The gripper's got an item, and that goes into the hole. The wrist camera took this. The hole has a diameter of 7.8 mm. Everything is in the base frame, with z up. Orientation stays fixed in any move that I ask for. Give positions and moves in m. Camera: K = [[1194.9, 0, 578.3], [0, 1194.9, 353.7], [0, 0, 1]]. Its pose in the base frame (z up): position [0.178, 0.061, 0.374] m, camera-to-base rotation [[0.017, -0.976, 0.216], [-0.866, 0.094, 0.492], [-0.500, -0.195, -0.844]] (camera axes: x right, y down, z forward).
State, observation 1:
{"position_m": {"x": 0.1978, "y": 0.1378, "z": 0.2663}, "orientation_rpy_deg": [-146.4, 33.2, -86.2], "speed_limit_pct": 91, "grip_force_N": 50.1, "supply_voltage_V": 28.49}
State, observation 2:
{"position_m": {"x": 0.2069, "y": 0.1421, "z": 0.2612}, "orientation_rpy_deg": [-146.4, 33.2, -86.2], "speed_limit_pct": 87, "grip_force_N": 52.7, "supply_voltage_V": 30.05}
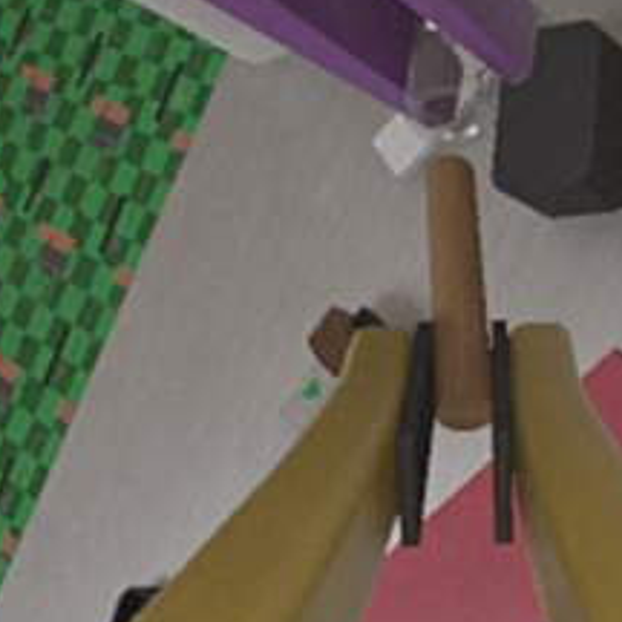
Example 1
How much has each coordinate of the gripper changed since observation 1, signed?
{"x": 0.0091, "y": 0.0043, "z": -0.0051}

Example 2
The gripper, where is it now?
{"x": 0.2069, "y": 0.1421, "z": 0.2612}

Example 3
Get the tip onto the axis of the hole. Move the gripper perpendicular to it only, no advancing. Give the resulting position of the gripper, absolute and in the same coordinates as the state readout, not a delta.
{"x": 0.2064, "y": 0.1436, "z": 0.2603}

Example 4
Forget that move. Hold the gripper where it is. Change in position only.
{"x": 0.0000, "y": 0.0000, "z": 0.0000}

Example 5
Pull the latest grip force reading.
52.7 N
